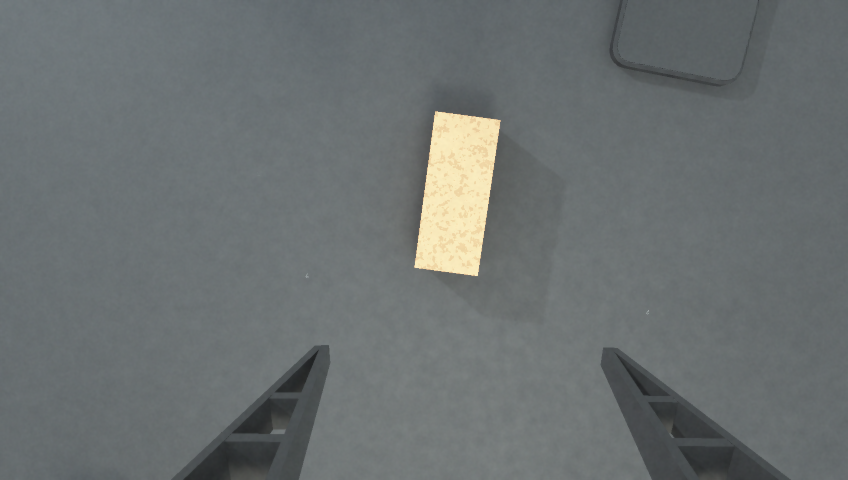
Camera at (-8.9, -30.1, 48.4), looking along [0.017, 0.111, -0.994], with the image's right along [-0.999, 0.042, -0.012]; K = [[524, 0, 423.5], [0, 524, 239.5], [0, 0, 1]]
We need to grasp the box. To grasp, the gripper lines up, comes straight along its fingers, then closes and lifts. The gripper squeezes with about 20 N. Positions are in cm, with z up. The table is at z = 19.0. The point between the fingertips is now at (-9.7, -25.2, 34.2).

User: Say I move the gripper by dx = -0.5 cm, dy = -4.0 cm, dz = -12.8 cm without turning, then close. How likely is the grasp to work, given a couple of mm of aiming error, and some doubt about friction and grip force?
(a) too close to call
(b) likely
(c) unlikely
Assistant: a

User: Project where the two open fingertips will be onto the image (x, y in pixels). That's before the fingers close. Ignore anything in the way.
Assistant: (381, 196) and (529, 197)

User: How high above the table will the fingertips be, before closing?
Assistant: 2.3 cm

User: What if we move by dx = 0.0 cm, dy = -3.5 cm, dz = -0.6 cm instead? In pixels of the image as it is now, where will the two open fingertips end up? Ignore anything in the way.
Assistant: (326, 226) and (593, 227)

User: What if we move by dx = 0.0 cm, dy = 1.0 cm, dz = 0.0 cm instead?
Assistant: (331, 387) and (601, 389)

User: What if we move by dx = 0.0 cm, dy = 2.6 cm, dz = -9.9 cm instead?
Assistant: (373, 339) and (533, 340)

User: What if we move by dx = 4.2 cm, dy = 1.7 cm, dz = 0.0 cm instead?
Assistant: (186, 416) and (453, 419)

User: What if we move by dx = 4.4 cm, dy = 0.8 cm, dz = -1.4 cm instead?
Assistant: (200, 369) and (445, 371)

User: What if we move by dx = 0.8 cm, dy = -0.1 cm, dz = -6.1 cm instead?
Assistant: (337, 302) and (530, 303)
